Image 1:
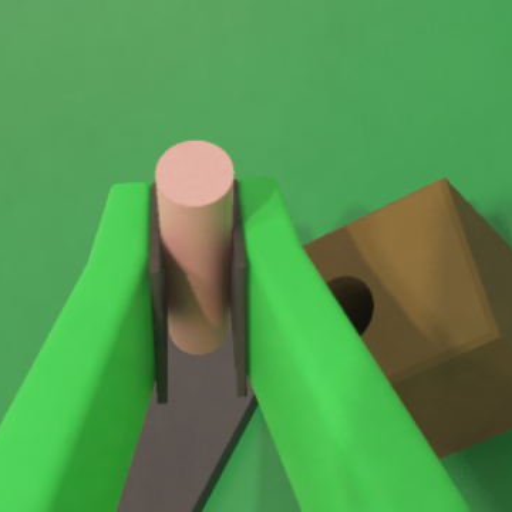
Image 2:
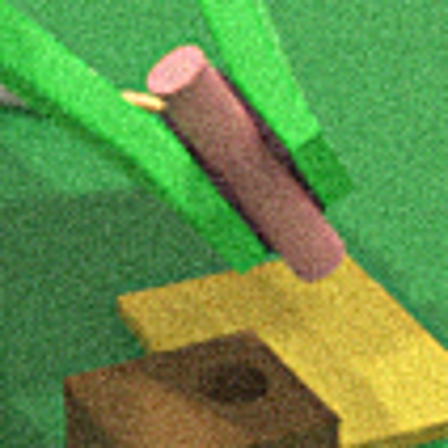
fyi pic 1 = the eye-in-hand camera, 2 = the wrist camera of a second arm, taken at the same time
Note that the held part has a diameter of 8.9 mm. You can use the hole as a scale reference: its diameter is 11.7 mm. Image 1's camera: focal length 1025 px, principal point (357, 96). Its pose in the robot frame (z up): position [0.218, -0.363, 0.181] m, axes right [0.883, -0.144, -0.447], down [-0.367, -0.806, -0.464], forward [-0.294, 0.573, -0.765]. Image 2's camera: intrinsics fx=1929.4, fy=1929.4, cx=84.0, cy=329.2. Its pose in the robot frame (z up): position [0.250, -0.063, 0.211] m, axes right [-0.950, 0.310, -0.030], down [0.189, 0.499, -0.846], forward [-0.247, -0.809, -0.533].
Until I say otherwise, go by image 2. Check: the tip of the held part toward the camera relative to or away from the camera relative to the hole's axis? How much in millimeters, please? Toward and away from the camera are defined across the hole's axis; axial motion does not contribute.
away, 9.1 mm

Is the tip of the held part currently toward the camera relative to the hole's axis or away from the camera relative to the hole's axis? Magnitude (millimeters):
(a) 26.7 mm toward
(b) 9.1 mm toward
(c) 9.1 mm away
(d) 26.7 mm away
c

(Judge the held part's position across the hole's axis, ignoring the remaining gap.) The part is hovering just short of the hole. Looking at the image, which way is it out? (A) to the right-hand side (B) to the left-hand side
A

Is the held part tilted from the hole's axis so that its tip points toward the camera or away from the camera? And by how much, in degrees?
away, 15°

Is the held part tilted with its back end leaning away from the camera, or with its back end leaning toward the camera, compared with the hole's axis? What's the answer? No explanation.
toward

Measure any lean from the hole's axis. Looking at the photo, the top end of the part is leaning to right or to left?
left
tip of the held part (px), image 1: (199, 326)
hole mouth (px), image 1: (341, 310)
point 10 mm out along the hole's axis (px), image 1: (310, 291)
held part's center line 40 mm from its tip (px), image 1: (195, 187)
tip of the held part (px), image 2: (319, 259)
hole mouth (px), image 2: (233, 383)
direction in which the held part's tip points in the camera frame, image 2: [0.55, 0.60, 0.58]
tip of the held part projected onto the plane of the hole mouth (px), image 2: (315, 354)
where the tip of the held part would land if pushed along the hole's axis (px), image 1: (260, 357)
